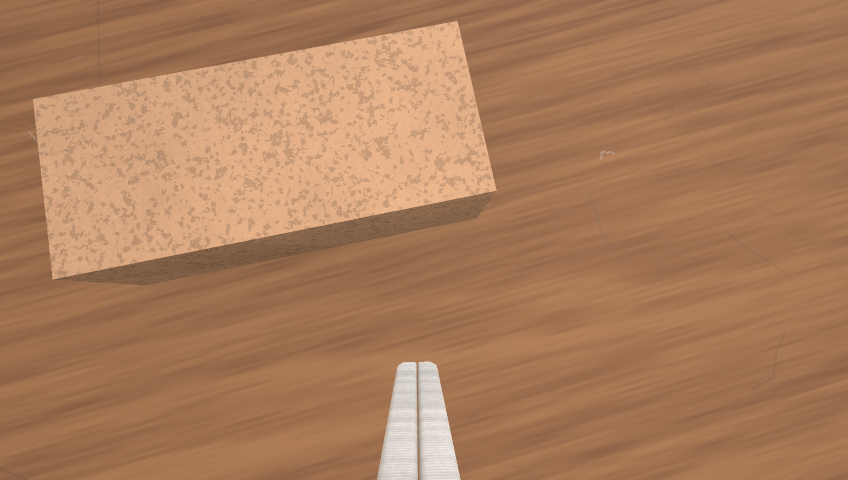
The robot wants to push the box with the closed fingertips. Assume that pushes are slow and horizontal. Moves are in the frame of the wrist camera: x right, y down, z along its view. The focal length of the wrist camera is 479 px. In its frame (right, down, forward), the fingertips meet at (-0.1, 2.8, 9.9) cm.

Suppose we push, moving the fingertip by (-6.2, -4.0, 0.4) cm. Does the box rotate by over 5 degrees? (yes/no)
yes

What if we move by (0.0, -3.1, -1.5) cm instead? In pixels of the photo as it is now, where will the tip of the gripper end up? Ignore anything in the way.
(415, 223)

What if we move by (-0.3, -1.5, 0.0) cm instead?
(403, 303)

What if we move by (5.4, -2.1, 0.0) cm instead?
(680, 273)

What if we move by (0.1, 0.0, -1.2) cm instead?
(421, 393)
